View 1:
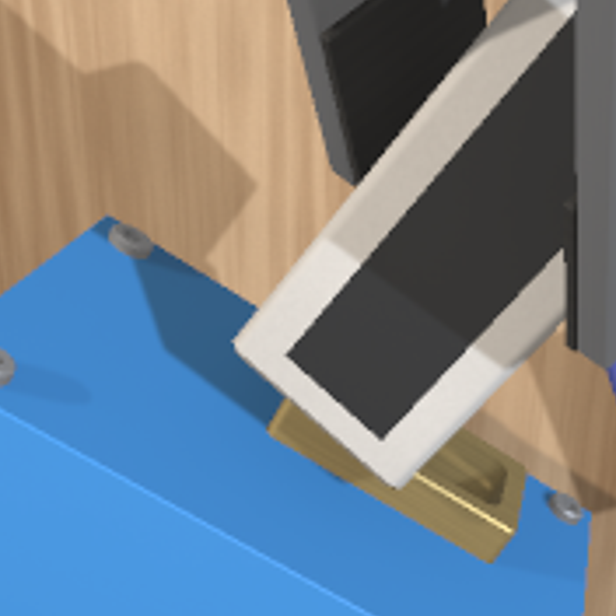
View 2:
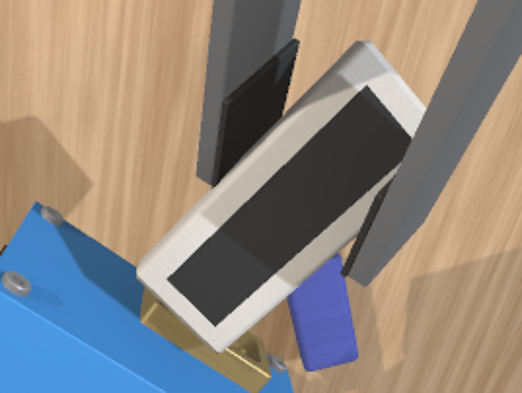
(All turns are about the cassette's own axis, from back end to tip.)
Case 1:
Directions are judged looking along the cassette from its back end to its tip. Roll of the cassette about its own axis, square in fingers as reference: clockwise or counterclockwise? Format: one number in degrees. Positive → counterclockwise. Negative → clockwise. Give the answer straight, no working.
25
